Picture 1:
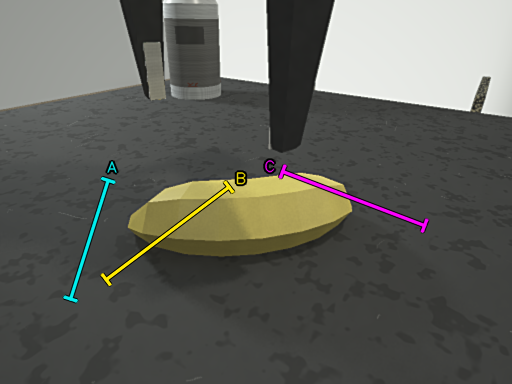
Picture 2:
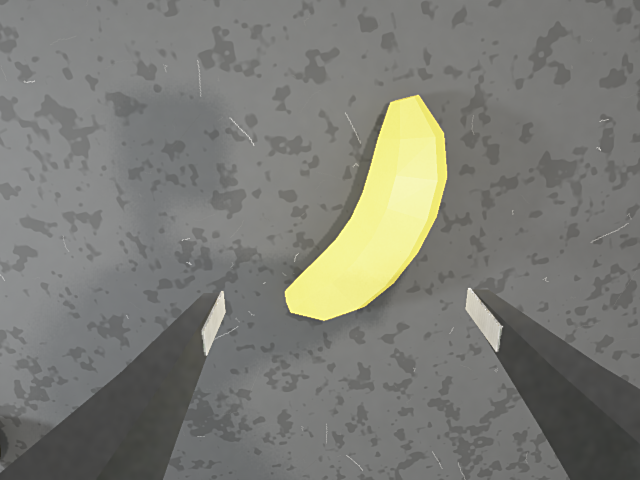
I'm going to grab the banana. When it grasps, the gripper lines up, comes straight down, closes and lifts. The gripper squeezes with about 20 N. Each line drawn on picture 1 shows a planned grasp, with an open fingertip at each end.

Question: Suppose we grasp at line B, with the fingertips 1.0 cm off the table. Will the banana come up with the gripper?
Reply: Yes.
